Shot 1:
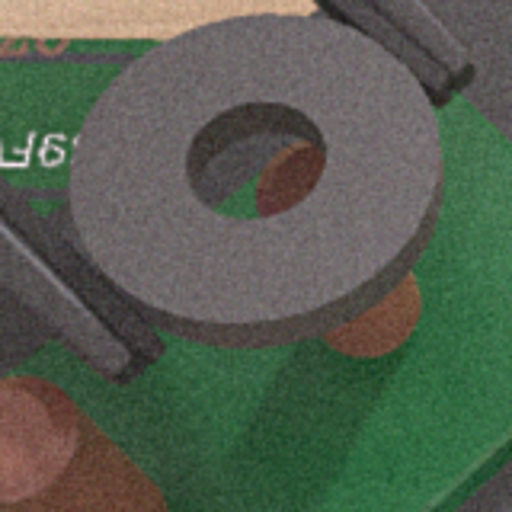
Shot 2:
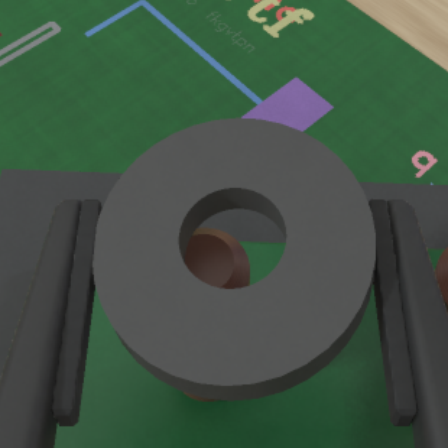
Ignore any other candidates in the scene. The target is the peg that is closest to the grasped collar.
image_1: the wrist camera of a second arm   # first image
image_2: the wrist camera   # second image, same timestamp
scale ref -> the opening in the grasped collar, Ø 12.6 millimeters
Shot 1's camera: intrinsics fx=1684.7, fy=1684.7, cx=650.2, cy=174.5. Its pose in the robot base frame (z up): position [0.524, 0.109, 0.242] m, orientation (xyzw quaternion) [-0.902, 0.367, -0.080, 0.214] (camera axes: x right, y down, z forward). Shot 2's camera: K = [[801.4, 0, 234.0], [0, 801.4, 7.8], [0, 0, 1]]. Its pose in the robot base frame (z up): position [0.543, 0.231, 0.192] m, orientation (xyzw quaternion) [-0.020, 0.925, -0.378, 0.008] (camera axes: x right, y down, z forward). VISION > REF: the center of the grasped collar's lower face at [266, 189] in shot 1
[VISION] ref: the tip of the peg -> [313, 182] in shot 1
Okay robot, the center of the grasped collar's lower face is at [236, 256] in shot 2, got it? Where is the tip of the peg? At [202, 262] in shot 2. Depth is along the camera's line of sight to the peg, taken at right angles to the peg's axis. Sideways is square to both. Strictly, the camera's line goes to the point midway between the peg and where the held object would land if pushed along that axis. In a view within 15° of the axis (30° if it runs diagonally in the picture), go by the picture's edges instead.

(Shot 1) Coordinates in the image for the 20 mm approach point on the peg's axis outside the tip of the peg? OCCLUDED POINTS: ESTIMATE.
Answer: [267, 77]

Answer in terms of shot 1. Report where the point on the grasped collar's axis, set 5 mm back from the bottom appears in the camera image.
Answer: [256, 161]

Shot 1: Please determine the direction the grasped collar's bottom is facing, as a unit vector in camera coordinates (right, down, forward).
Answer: [-0.02, 0.53, 0.85]

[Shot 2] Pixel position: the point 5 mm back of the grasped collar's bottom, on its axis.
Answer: [232, 237]

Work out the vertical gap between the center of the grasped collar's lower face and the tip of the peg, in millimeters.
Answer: 3.4 mm

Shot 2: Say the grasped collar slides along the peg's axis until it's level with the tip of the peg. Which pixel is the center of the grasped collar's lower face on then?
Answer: [236, 269]

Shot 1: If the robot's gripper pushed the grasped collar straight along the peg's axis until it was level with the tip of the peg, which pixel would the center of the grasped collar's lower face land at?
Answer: [273, 205]

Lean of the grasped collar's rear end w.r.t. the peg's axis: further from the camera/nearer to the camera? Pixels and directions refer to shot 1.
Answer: further

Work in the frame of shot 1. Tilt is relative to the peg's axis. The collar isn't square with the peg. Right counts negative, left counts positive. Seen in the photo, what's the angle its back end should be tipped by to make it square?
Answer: 4°

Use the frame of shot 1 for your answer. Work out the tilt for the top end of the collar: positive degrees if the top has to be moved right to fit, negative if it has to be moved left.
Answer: -4°

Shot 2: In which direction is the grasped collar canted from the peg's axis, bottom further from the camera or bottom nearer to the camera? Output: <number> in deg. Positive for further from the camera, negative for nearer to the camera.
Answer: 2

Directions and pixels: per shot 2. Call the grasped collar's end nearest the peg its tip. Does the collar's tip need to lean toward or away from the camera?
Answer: It needs to lean toward the camera.
